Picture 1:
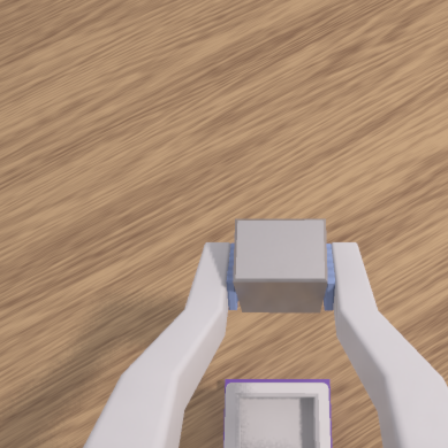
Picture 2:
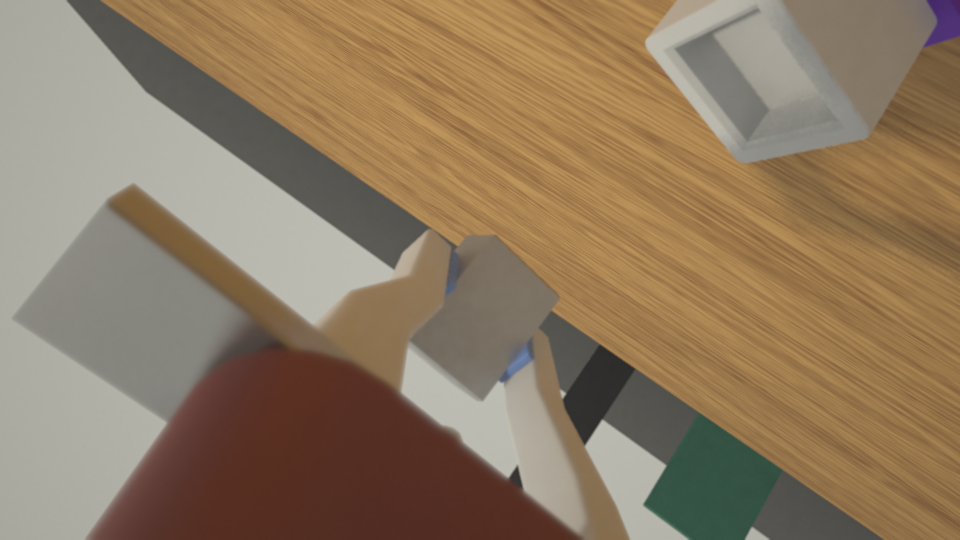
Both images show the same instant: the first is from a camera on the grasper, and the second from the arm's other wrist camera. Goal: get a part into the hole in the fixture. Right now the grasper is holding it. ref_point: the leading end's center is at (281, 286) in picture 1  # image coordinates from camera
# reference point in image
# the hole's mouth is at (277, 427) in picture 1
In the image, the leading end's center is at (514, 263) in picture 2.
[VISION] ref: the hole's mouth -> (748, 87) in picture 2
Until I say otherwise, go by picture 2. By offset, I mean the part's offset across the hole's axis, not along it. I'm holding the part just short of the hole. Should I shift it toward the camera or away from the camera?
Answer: I should shift it toward the camera.

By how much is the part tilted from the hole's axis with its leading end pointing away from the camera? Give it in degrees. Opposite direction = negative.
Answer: -3

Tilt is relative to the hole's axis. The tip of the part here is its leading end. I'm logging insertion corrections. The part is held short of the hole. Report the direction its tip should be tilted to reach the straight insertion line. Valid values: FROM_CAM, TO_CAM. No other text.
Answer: FROM_CAM

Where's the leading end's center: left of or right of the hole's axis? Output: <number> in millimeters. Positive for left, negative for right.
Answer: 18.8

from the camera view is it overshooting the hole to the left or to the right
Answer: to the left

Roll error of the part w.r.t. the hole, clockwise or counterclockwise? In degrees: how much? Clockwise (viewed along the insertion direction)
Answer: 0 degrees

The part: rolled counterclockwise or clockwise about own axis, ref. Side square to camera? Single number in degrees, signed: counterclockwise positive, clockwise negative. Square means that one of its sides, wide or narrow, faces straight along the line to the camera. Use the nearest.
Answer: -21
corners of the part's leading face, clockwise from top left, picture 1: (246, 262), (316, 262), (317, 311), (244, 310)
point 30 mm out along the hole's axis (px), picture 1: (276, 429)
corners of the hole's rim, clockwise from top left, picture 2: (670, 52), (754, 12), (834, 124), (744, 146)
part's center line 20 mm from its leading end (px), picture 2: (463, 327)
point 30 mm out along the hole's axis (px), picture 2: (674, 193)
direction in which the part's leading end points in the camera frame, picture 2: [0.61, -0.76, 0.21]
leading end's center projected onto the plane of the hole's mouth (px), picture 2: (619, 125)
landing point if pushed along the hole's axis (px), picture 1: (280, 315)
